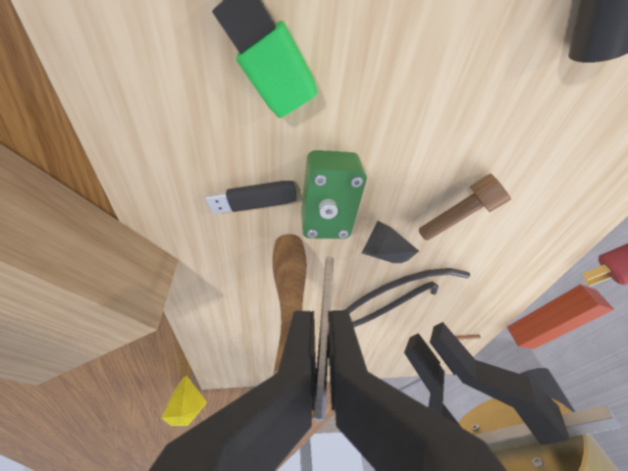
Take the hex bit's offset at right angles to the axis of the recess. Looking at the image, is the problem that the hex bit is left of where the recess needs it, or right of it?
It's left of it.
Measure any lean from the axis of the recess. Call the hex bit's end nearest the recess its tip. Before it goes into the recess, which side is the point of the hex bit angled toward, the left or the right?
It's angled toward the right.
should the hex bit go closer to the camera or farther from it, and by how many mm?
farther from the camera, 7 mm
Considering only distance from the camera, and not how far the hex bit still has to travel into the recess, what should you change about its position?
Move it farther from the camera
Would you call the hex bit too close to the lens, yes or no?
Yes
